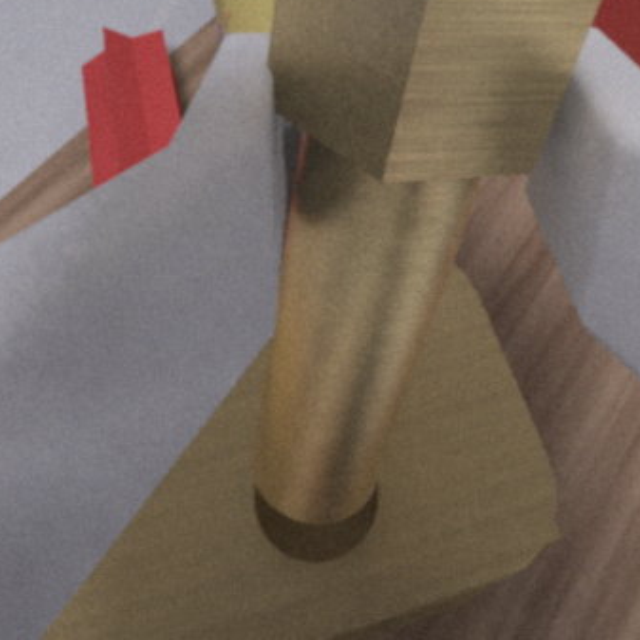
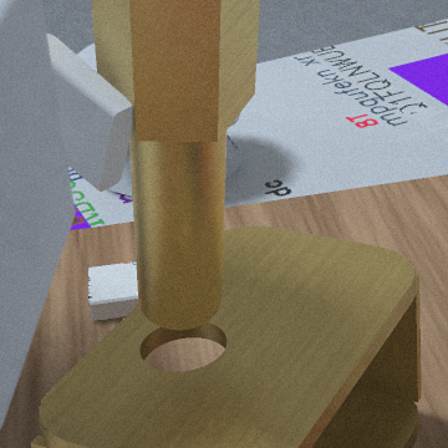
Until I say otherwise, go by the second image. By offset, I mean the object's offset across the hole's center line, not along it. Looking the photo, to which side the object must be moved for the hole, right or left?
Left
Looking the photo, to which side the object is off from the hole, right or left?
Right
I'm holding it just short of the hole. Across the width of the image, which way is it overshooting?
To the right.
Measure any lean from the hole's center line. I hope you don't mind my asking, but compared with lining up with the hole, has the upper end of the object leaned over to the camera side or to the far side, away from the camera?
Camera side
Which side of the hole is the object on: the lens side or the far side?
the lens side
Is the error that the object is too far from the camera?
No
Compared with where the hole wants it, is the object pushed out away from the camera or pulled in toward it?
Pulled in
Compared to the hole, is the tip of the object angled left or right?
Left.
